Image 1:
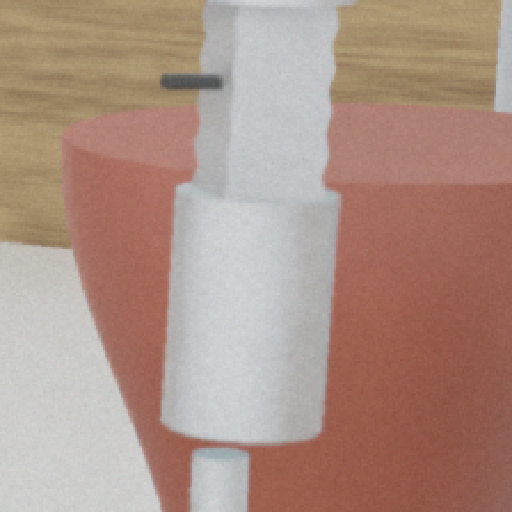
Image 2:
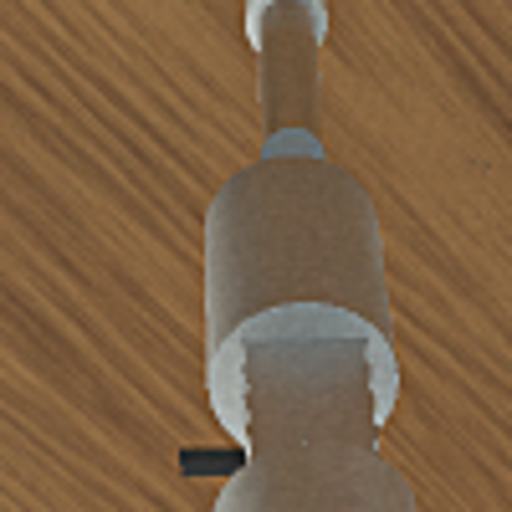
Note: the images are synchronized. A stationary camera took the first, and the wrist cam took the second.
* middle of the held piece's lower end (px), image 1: (241, 427)
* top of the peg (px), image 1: (221, 454)
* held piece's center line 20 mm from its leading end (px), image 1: (255, 219)
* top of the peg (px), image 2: (292, 156)
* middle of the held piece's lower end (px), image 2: (291, 233)
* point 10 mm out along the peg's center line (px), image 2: (295, 217)
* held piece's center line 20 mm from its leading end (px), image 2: (302, 365)
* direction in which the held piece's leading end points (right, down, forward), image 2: [-0.06, -0.72, 0.69]
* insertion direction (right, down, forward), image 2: [-0.03, -0.72, 0.70]
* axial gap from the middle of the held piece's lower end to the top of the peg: 4 mm
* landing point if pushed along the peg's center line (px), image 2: (290, 209)
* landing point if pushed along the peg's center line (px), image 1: (239, 466)
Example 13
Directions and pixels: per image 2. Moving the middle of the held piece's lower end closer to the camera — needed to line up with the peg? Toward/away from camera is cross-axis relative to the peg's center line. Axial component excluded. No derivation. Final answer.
yes
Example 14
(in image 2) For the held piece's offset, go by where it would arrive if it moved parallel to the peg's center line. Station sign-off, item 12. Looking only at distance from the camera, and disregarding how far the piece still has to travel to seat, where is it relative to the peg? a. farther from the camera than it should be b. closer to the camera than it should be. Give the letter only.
a
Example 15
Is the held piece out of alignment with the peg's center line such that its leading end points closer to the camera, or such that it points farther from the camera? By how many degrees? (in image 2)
0°
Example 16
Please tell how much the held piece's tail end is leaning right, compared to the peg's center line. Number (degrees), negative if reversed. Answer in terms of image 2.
1
